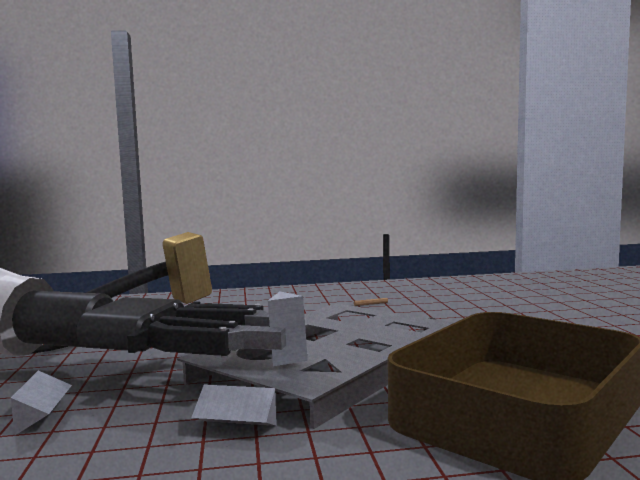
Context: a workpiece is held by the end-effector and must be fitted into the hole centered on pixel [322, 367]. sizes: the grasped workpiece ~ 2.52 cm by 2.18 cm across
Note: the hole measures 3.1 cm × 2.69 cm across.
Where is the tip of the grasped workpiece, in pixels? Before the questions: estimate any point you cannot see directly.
(288, 360)

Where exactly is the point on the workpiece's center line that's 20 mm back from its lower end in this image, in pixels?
(286, 333)

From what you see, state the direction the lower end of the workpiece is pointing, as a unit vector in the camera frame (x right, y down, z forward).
[0.07, 0.99, 0.16]

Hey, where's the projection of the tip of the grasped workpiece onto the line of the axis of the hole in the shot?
(321, 362)

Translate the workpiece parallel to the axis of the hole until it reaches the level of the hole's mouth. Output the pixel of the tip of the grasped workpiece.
(288, 365)

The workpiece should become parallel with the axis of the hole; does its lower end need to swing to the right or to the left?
left

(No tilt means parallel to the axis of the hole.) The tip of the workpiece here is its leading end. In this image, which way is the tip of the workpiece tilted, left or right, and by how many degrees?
Right, 2 degrees

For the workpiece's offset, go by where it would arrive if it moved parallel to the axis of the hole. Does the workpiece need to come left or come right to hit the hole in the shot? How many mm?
Right, 24.0 mm

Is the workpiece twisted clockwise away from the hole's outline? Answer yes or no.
No

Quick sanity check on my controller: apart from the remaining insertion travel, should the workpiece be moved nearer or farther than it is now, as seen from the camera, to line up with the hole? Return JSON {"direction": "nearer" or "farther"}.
{"direction": "nearer"}

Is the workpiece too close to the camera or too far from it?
Too far
